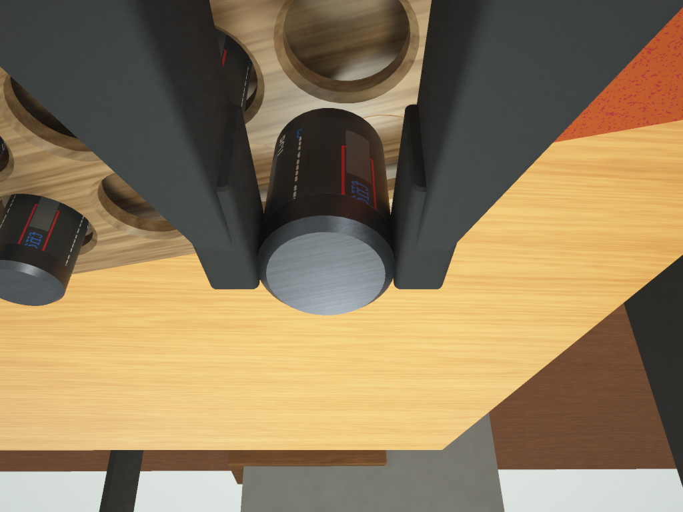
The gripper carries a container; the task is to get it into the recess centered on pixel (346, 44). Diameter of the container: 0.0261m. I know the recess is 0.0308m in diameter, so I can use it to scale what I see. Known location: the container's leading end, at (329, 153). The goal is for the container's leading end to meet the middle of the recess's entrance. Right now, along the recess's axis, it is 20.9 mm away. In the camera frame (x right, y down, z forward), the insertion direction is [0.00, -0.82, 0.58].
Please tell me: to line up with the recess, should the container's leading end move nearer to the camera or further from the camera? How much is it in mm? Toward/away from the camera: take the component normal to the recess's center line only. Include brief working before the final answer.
Leading end at (329, 153), recess at (346, 44)
Gap along the axis ≈ 20.9 mm
Pushed straight in, it lands at (330, 97)
Its miss has a component of 53.6 px further from the camera
Scale that way ≈ 3.44 px/mm
Offset = 53.6 / 3.44 = 15.6 mm
=> Nearer, 15.6 mm
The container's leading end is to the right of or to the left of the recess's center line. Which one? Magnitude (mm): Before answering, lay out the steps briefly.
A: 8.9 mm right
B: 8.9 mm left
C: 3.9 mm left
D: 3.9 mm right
Leading end at (329, 153), recess at (346, 44)
Gap along the axis ≈ 20.9 mm
Pushed straight in, it lands at (330, 97)
Its miss has a component of 15.4 px to the left
Scale that way ≈ 3.98 px/mm
Offset = 15.4 / 3.98 = 3.9 mm
=> C
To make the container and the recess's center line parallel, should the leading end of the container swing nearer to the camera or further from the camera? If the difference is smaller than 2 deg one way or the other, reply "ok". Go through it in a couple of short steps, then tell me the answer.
Leading end at (329, 153)
30 mm back along its center line: (327, 235)
If it were straight, that would be at (327, 254)
The difference has a component of 16.2 px nearer to the camera
At about 2.94 px/mm, that's 16.2 / 2.94 = 5.5 mm
Its rear end leans asin(5.5 / 30) = 11° that way, so its leading end points further from the camera
=> Nearer
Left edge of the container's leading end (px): (283, 152)
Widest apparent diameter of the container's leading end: 91 px
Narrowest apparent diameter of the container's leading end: 78 px
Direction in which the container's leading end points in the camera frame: [0.00, -0.70, 0.72]
